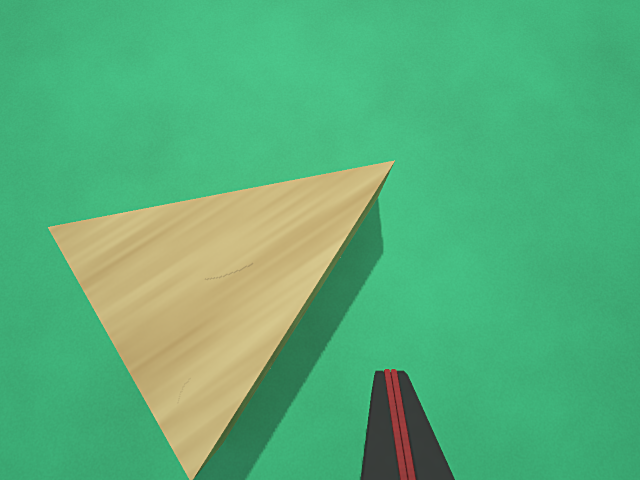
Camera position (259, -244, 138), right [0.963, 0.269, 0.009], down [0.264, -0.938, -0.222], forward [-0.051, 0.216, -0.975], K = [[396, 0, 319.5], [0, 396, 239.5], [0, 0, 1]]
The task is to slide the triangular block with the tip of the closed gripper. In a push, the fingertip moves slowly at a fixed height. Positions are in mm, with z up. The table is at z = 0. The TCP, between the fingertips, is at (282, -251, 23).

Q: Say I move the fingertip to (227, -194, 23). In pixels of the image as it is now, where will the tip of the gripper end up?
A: (262, 145)

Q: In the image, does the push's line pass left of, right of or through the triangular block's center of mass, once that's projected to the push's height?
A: Right of it

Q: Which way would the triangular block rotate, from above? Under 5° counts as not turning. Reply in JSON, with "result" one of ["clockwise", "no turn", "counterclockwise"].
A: {"result": "counterclockwise"}

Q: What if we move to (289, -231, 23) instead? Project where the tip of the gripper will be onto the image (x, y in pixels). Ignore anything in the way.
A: (428, 315)

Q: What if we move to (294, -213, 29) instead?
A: (463, 257)
